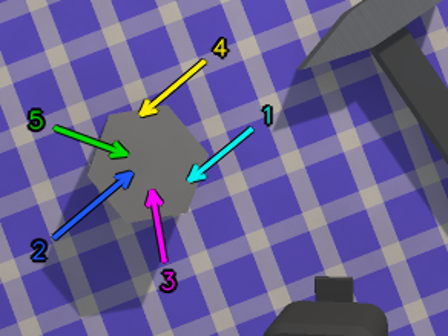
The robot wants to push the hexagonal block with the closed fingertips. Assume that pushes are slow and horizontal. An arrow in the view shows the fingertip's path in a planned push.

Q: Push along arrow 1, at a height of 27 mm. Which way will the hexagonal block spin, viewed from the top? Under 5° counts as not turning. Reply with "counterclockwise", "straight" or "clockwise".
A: clockwise
